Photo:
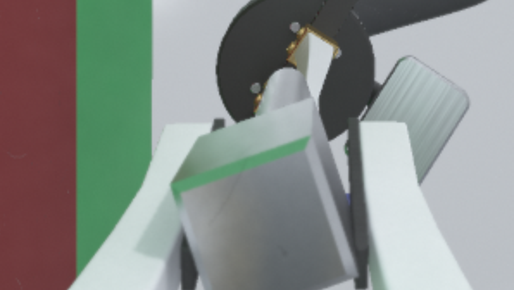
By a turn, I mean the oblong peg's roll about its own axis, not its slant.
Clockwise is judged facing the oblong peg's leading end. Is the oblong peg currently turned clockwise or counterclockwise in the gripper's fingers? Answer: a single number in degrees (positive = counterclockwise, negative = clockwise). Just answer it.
-19
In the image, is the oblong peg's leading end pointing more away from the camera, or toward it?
Away
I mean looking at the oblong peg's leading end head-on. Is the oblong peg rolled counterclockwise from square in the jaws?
No
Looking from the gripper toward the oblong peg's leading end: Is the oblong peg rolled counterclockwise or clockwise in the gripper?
Counterclockwise
